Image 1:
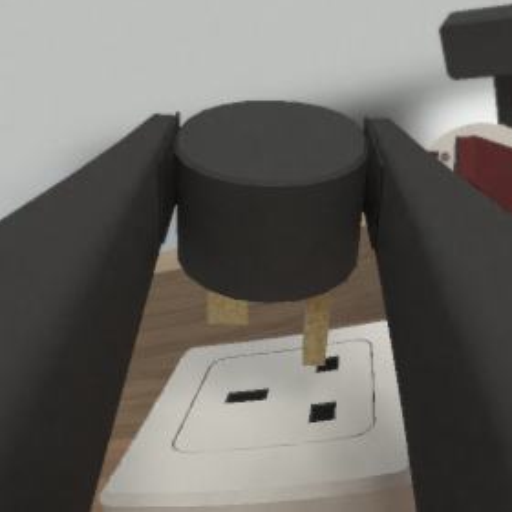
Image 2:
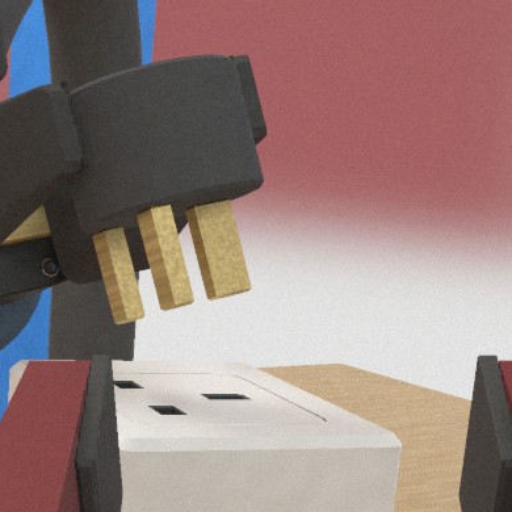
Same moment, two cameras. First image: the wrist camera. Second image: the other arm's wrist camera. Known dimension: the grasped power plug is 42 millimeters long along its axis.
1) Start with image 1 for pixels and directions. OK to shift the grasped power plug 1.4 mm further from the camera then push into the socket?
No. Tilt the grasped power plug's upper end 11° to the left and 18° further from the camera, pivoting on its lower end. Turn it 4° clockwise, as seen from its upper end. Then make that move, and slide it straight in.
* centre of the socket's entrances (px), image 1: [281, 392]
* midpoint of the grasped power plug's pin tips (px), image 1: [264, 321]
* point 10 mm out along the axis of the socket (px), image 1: [272, 352]
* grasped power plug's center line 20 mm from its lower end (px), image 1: [268, 240]
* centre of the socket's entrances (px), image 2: [191, 396]
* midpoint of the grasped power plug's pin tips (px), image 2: [196, 304]
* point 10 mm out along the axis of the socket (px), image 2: [196, 346]
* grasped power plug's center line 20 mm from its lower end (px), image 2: [170, 201]
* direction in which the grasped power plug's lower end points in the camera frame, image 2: [0.25, 0.96, 0.11]
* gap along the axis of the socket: 18.0 mm
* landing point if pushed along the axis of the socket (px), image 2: [188, 395]
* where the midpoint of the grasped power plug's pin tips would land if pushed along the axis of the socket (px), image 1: [280, 395]
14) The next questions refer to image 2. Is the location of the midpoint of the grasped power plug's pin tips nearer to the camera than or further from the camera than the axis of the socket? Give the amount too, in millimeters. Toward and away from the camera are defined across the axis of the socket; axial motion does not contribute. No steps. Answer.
1.2 mm further
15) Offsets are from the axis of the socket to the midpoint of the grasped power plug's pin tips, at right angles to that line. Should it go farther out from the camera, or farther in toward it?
Farther in toward the camera, 1.2 mm.
